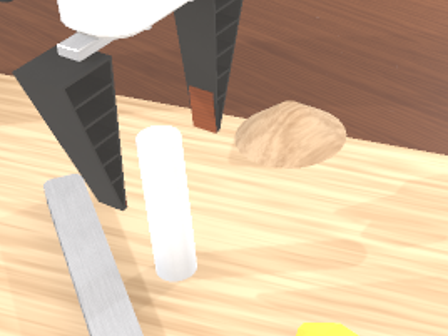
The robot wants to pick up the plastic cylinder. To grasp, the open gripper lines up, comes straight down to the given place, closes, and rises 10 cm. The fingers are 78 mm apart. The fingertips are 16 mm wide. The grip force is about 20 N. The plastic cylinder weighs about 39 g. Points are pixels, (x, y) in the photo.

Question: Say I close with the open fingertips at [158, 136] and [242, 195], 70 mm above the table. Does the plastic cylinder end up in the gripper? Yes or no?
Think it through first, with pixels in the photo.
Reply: Way in: clear.
The fingers overlap it by 23 mm from their tips.
They only catch its edge, so the first finger pushes it aside.
Answer: No
